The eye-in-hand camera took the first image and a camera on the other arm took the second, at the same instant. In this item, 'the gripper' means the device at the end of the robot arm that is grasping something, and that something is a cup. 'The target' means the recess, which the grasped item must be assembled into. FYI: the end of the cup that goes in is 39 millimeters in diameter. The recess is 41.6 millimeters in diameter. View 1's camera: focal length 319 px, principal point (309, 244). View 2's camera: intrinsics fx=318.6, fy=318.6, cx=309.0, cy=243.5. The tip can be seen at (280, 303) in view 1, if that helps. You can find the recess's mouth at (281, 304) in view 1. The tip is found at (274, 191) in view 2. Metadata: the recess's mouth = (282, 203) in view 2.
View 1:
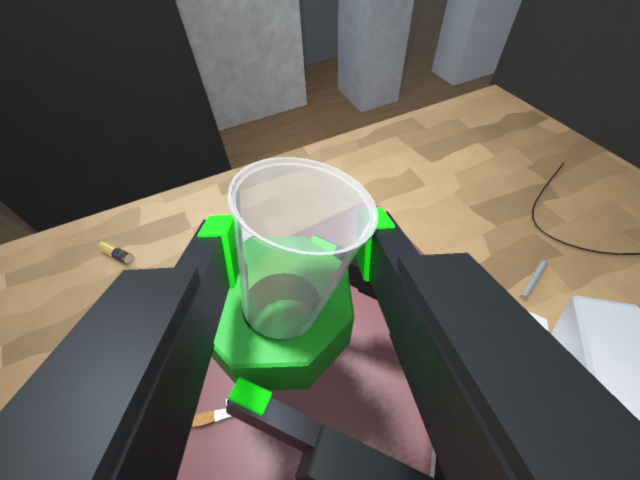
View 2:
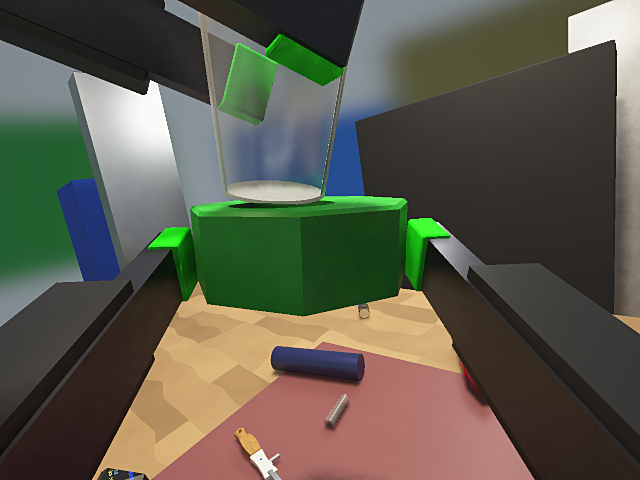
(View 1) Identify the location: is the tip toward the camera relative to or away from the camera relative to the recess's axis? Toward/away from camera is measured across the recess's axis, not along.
toward
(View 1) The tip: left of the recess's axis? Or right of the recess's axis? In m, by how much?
0.0004 m left
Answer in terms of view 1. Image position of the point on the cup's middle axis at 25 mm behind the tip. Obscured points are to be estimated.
(288, 273)
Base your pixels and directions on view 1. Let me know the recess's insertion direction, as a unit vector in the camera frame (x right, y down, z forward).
[0.01, 0.69, 0.72]
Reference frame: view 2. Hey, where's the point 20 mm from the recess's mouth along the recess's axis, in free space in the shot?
(279, 151)
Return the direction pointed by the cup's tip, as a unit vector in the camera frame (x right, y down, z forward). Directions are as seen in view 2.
[-0.06, 0.93, 0.37]
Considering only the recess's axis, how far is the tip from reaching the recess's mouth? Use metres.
0.0048 m
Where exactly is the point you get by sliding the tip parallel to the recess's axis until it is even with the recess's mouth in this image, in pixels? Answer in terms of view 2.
(275, 204)
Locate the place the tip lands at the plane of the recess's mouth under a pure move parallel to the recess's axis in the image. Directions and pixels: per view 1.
(281, 308)
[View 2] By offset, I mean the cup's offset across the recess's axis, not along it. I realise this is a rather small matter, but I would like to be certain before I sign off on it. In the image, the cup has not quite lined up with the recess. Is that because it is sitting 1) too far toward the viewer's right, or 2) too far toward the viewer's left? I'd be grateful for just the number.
2
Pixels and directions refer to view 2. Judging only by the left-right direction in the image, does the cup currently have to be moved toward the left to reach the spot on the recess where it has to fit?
No
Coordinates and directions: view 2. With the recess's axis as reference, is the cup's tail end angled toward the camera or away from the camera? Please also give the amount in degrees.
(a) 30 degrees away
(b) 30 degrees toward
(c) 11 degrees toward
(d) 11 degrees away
c
